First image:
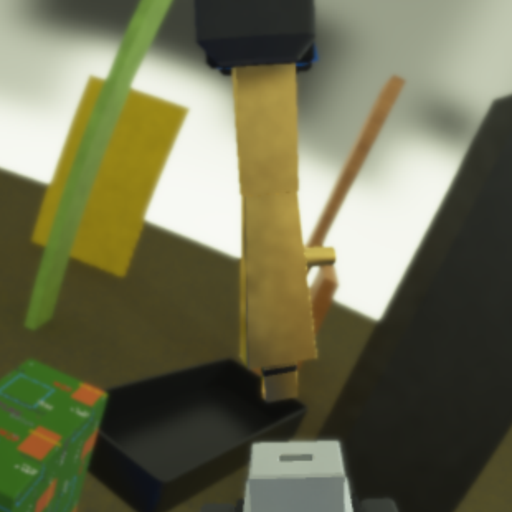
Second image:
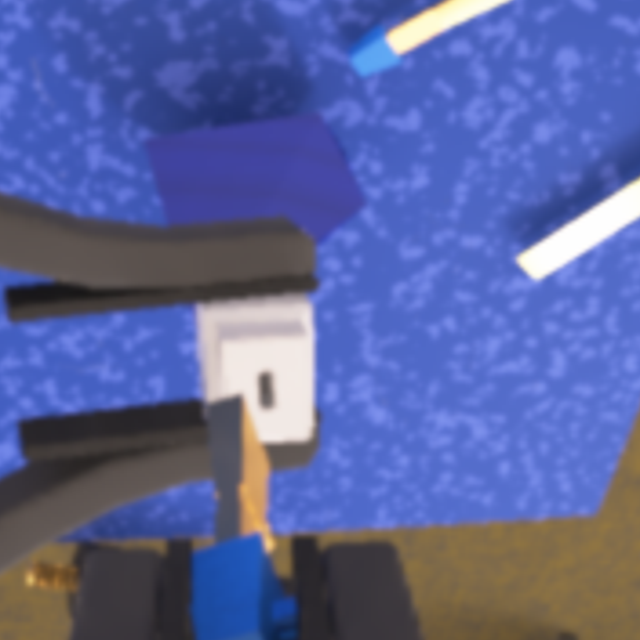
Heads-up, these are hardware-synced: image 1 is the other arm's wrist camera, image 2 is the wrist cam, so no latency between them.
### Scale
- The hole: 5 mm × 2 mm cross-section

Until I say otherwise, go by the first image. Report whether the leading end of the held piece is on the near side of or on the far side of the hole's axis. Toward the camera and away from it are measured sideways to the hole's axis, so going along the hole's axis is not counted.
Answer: near side

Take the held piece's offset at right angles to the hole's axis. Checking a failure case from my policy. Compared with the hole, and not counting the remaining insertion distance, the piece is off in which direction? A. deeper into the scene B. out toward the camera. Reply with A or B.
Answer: B

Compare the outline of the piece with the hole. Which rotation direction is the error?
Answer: Counterclockwise

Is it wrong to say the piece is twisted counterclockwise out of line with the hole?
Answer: No

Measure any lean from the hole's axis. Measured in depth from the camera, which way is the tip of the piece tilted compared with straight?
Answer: Away from the camera

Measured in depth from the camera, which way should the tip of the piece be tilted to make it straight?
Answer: Toward the camera
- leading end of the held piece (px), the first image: [280, 397]
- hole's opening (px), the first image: [296, 457]
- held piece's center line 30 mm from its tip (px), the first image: [267, 158]
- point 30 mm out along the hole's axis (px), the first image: [290, 247]
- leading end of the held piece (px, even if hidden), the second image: [237, 415]
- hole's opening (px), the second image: [267, 391]
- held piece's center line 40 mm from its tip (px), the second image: [241, 593]
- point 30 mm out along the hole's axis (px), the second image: [305, 499]
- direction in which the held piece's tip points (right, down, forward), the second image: [-0.05, -0.33, 0.94]
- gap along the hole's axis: 11.4 mm
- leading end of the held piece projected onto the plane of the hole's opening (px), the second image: [227, 380]
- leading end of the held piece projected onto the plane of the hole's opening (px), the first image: [284, 473]
